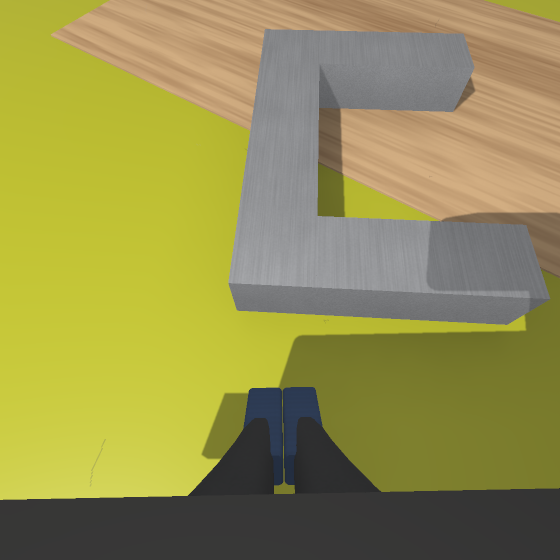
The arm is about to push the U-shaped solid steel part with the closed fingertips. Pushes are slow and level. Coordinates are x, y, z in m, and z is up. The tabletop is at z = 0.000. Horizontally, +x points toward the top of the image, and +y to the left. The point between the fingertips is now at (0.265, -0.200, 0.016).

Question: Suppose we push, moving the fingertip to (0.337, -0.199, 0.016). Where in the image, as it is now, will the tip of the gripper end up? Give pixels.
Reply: (281, 215)

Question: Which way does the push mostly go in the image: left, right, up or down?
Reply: up

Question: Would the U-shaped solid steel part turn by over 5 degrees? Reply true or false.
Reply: true

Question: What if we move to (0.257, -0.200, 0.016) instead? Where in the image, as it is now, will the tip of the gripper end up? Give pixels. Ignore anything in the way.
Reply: (282, 425)
